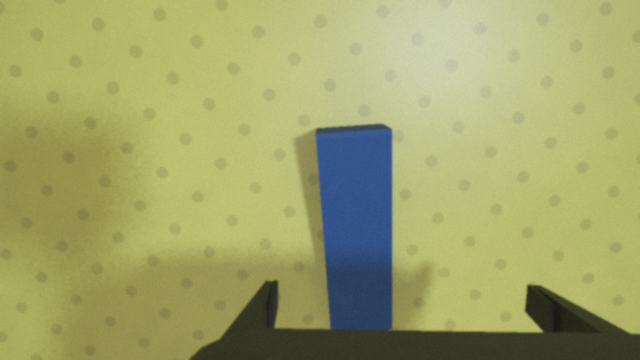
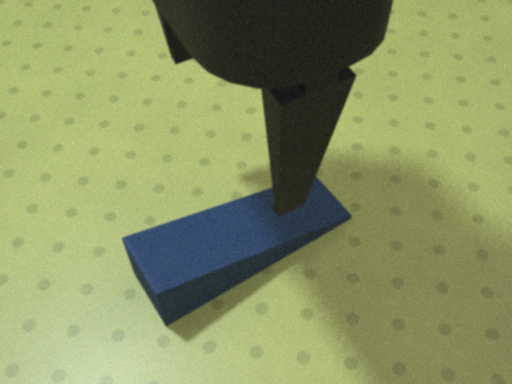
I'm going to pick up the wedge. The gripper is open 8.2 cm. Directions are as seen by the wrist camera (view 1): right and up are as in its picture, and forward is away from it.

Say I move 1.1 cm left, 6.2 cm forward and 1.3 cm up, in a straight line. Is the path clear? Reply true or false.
true

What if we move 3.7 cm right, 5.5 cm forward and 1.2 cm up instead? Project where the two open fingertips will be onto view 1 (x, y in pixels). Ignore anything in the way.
[372, 238] and [556, 241]

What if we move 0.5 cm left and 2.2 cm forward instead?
[270, 279] and [487, 283]
